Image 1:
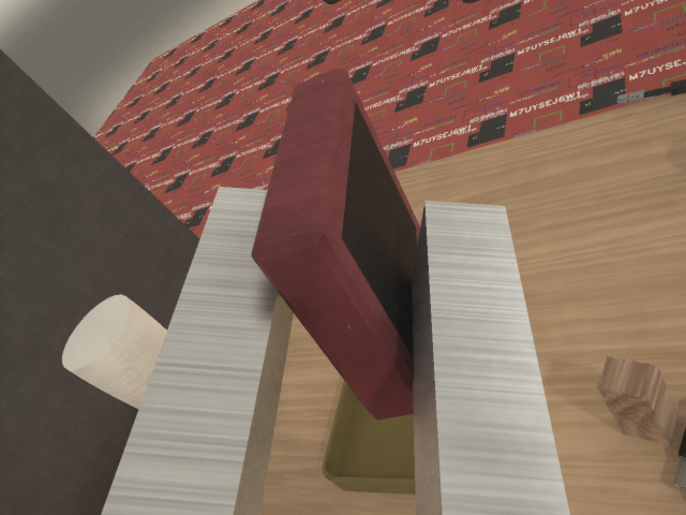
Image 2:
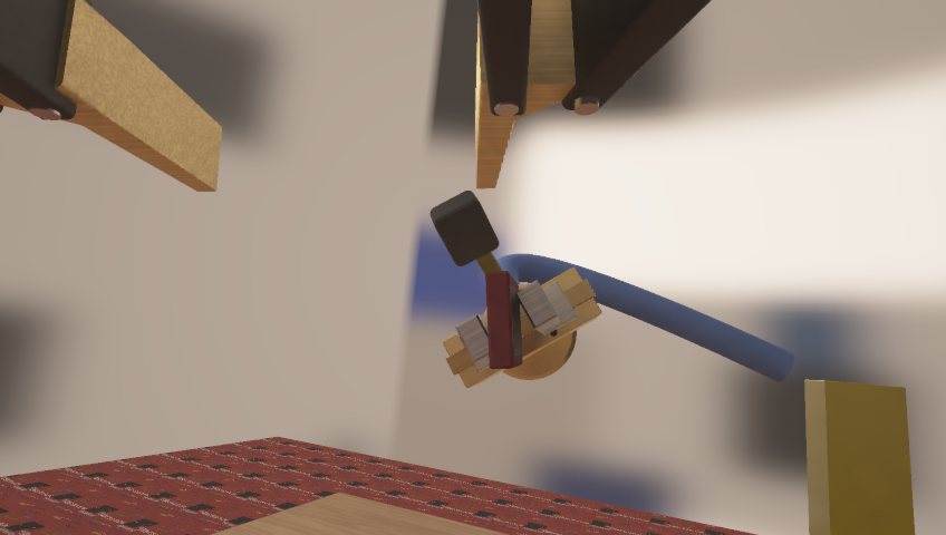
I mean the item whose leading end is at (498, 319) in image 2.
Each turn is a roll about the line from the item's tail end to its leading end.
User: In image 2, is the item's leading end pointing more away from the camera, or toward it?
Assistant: toward
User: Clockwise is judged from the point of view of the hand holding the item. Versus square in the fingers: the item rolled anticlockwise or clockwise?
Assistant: anticlockwise
